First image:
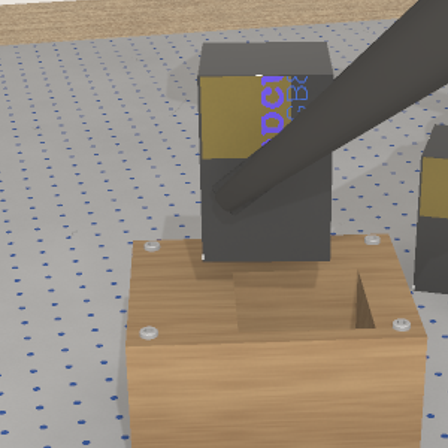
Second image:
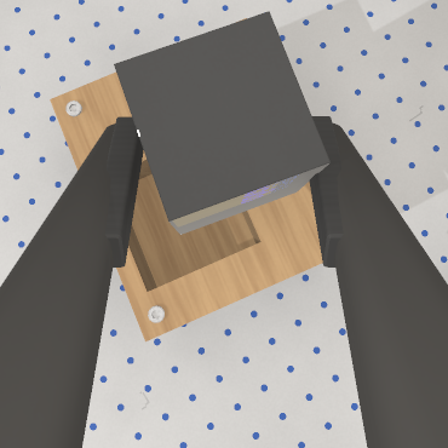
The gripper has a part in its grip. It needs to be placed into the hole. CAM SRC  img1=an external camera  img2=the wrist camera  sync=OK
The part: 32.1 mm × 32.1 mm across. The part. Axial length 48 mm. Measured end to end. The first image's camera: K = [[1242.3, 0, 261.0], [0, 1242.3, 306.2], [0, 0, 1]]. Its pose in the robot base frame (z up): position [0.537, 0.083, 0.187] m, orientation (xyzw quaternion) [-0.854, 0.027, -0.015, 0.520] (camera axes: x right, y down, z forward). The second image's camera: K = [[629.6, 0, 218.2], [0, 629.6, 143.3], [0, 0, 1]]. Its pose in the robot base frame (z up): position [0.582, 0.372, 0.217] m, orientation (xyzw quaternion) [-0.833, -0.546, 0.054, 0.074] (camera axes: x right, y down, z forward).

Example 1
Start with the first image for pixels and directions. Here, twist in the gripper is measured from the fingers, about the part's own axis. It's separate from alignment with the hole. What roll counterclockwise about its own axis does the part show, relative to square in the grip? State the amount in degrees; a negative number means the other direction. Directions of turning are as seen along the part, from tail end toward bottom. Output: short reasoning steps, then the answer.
Across its bottom, its midline runs from (204, 237) to (327, 237)
Square in the fingers, that would run from (209, 229) to (324, 245)
So it's rolled about 20° counterclockwise
Answer: 20
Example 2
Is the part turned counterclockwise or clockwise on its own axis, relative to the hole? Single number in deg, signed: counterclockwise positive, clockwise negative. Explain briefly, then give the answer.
Across its bottom, its midline runs from (204, 237) to (327, 237)
Matched to the hole, that would run from (204, 239) to (326, 235)
So it's rolled about 3° clockwise
Answer: -3
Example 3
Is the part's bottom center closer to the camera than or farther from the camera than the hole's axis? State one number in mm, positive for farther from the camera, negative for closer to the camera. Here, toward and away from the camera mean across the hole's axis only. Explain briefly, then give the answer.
Bottom at (265, 237), hole at (301, 299)
Gap along the axis ≈ 11.0 mm
Pushed straight in, it lands at (265, 274)
Its miss has a component of 24.0 px farther from the camera
Scale that way ≈ 1.7 px/mm
Offset = 24.0 / 1.7 = 14.1 mm
Answer: 14.1
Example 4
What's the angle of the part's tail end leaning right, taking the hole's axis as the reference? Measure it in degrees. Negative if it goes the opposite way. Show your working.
Bottom at (265, 237)
30 mm back along its center line: (265, 127)
If it were straight, that would be at (265, 128)
The difference has a component of 0.4 px left
At about 3.96 px/mm, that's 0.4 / 3.96 = 0.1 mm
Its tail end leans asin(0.1 / 30) = 0° that way
Answer: 0
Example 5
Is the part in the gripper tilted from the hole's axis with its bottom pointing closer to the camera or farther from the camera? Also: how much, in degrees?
1 deg closer
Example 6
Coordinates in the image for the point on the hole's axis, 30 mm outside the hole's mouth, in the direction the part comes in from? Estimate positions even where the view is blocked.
(302, 190)
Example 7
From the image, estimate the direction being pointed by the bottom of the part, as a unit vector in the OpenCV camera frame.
[0.01, 0.90, 0.44]
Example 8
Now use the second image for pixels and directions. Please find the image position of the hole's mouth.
(180, 209)
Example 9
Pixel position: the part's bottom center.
(217, 156)
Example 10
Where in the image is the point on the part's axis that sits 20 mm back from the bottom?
(218, 141)
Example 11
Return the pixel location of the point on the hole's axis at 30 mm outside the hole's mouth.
(171, 199)
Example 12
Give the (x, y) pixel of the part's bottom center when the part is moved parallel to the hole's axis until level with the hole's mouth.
(218, 162)
